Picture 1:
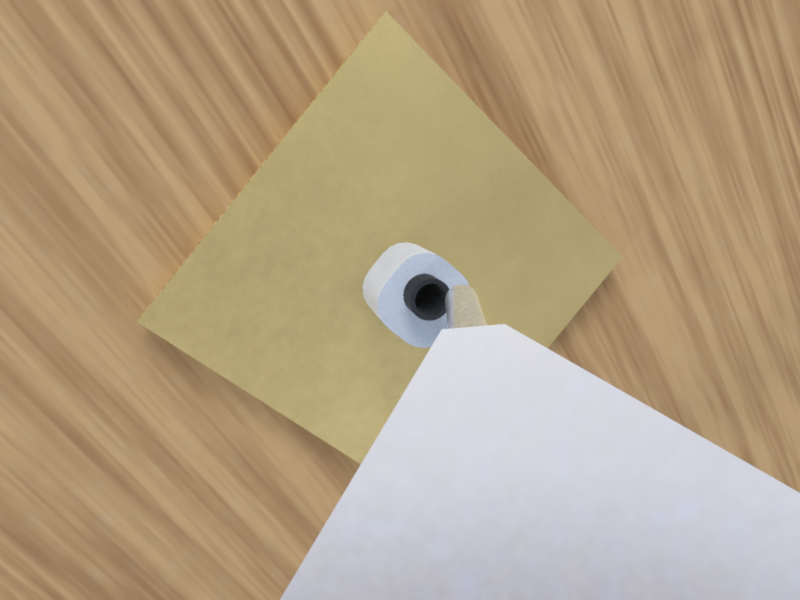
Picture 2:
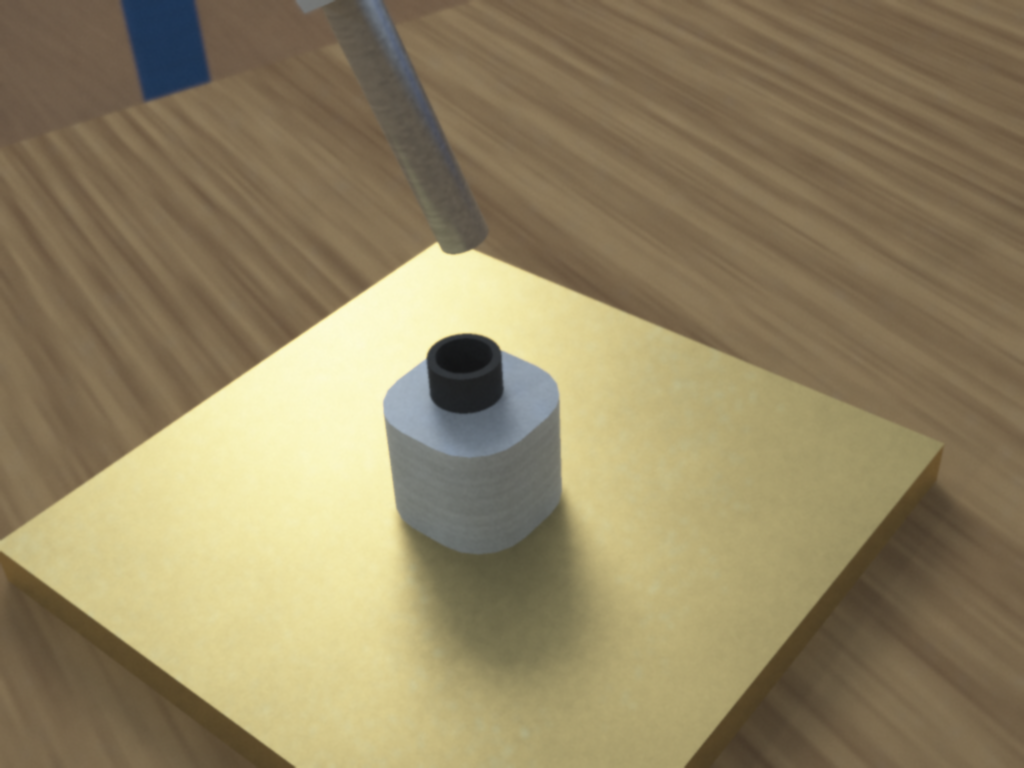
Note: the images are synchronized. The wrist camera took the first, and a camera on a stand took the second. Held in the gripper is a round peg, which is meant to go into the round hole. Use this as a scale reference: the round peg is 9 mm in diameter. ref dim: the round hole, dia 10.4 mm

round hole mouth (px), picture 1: (431, 299)

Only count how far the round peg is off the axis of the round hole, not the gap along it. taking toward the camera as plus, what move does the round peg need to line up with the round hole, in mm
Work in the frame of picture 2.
+4.9 mm

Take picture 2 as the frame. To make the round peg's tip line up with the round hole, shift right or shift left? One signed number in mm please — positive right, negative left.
-1.7

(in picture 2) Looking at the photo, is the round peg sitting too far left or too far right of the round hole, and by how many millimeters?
Too far right, 1.7 mm
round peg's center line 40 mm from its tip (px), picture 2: (367, 36)
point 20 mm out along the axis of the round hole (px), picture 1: (453, 316)
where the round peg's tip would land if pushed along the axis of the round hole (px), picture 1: (435, 284)
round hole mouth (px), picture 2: (463, 355)

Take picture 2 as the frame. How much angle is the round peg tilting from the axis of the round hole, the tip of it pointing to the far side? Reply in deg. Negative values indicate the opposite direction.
0.6

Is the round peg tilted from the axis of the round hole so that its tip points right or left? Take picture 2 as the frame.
right

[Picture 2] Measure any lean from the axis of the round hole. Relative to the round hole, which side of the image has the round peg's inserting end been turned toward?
Right
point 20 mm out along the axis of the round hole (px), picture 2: (456, 262)
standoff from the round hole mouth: 21.6 mm
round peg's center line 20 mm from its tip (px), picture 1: (466, 322)
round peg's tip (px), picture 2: (464, 237)
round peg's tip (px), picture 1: (461, 300)
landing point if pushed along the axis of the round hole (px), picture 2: (472, 338)
